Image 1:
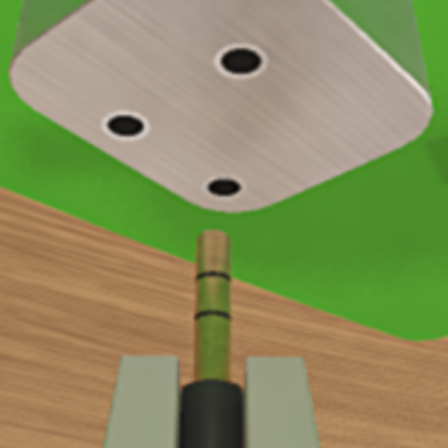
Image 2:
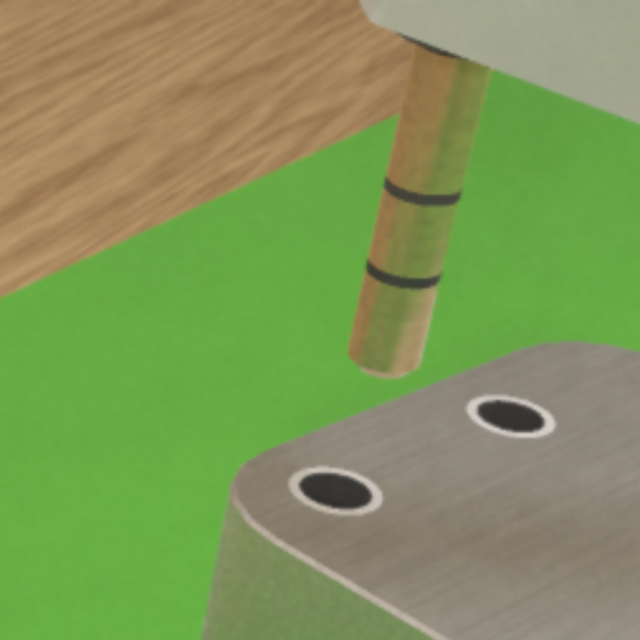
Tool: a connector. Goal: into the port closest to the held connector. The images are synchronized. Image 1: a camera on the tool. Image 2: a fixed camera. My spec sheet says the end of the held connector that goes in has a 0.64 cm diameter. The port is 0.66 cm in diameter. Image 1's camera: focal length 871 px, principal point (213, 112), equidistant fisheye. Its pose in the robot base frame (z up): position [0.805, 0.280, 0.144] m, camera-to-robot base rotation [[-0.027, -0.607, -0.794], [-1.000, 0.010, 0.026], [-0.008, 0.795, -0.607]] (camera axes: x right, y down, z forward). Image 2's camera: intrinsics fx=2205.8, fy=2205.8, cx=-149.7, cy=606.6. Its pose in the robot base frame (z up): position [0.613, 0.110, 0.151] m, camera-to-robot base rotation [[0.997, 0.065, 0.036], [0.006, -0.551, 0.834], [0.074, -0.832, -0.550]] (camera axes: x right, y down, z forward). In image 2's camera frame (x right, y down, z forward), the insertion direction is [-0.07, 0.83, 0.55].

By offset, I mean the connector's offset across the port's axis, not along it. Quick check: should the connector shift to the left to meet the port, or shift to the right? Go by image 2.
It should shift to the left.
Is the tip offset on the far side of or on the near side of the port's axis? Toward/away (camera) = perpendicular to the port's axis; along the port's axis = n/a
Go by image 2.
Far side
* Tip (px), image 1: (213, 235)
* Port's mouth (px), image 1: (224, 187)
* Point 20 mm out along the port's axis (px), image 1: (223, 280)
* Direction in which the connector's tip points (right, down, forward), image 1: [0.01, -0.79, 0.61]
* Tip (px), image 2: (381, 366)
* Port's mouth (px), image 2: (335, 491)
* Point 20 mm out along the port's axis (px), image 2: (381, 289)
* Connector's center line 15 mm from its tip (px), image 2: (417, 207)
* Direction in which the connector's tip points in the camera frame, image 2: [-0.07, 0.83, 0.55]
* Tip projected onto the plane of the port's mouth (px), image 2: (354, 481)
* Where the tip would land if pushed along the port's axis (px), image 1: (214, 181)
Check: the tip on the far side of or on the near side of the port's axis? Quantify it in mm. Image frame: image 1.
Near side, 2.0 mm
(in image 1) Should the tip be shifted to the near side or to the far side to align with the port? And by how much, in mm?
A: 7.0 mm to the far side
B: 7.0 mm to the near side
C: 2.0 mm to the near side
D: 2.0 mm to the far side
D
